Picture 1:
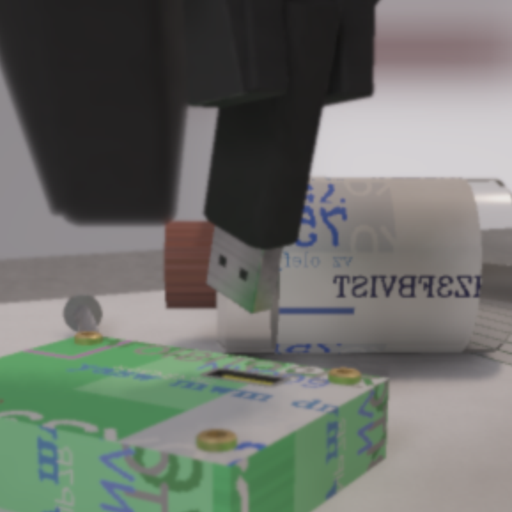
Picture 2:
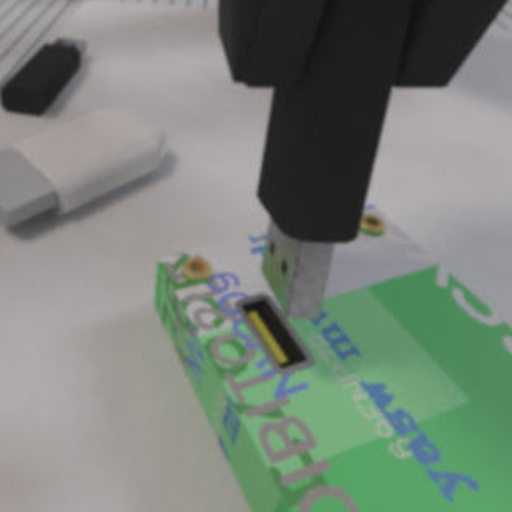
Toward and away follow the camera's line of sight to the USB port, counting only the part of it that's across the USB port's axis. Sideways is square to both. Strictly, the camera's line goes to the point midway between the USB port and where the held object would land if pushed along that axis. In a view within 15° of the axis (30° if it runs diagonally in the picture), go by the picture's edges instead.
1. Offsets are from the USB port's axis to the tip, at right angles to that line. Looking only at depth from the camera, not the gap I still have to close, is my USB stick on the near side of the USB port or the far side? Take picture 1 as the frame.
It's on the far side.
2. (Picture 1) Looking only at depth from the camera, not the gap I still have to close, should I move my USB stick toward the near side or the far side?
Toward the near side.
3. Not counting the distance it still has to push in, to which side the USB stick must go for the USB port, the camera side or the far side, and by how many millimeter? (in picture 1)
To the camera side, 2.8 mm.
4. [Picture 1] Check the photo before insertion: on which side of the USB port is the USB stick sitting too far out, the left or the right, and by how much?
The left, 1.1 mm
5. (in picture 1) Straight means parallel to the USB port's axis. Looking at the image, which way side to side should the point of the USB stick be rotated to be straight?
Right
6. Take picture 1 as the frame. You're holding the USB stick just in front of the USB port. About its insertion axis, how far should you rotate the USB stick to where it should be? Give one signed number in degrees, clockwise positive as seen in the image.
-18°
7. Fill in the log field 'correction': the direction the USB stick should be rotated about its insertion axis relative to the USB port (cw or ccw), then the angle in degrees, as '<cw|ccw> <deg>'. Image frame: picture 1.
ccw 18
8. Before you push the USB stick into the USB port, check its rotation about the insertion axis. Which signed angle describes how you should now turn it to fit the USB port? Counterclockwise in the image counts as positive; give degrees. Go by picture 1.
+18°
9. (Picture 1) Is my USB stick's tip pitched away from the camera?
Yes.
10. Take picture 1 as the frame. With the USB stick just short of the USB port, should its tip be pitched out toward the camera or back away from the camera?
Out toward the camera
